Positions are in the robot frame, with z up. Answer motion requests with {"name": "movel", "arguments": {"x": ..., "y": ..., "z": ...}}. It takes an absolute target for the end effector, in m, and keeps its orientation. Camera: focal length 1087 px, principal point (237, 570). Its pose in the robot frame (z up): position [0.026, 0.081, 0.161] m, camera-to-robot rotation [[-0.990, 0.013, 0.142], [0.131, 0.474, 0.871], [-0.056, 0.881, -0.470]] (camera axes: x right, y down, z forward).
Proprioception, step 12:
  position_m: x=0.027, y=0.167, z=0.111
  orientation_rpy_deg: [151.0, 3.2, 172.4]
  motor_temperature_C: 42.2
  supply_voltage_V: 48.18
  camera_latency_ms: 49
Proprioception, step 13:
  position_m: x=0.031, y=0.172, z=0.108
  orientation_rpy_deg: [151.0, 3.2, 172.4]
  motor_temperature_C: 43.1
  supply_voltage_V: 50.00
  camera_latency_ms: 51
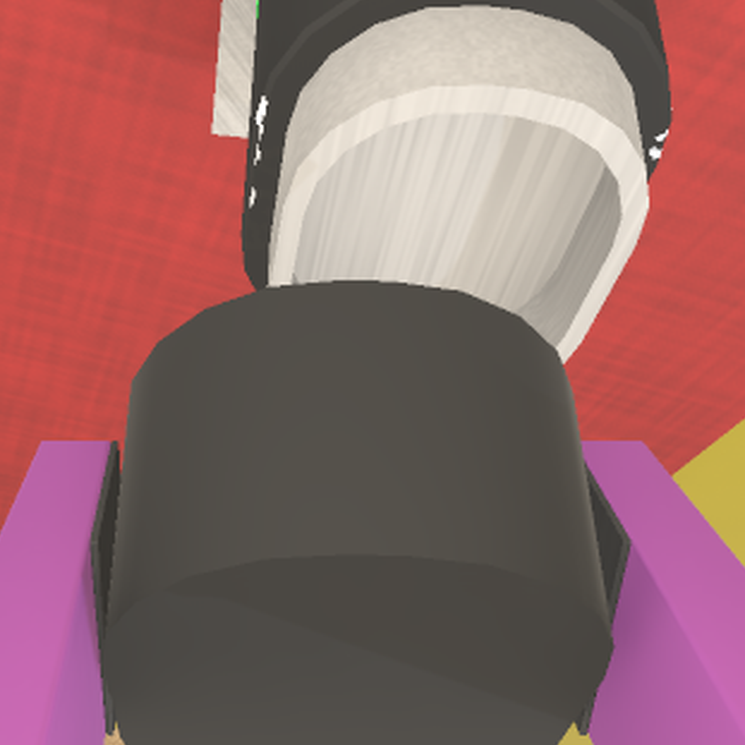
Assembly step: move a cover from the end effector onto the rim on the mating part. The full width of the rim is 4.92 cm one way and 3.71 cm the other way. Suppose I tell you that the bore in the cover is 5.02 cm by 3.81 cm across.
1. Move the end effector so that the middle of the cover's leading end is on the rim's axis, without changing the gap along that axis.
{"name": "movel", "arguments": {"x": 0.020, "y": 0.173, "z": 0.108}}
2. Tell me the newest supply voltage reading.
50.00 V
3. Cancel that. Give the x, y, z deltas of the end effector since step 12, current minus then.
x=0.004, y=0.005, z=-0.003
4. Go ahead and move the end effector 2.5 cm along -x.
{"name": "movel", "arguments": {"x": 0.006, "y": 0.172, "z": 0.108}}
